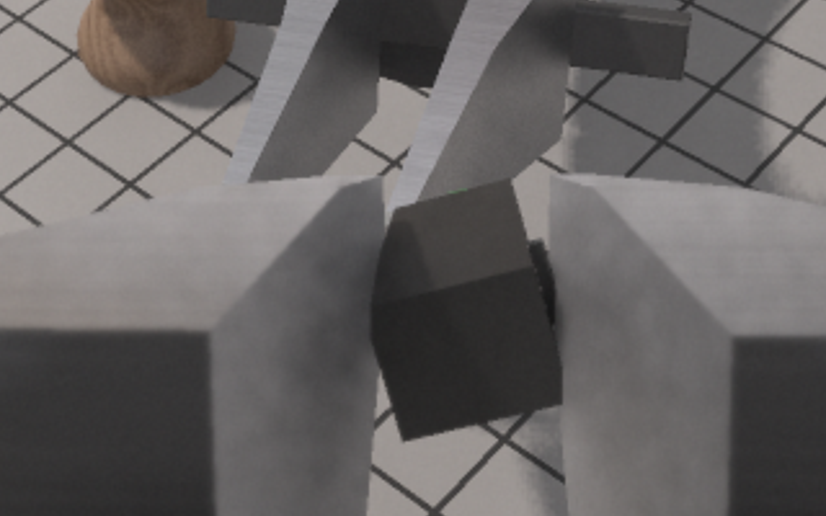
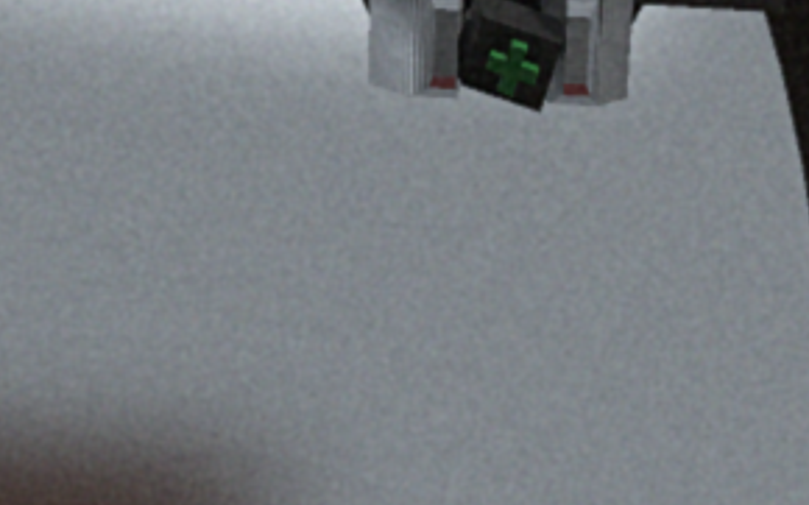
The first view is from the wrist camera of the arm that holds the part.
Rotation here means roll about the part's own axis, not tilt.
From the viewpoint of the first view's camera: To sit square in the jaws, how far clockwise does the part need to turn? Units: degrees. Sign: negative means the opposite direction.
15.3

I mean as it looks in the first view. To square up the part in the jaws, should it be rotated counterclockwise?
No

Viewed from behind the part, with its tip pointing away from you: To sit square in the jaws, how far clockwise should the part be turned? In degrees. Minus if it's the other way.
15.3
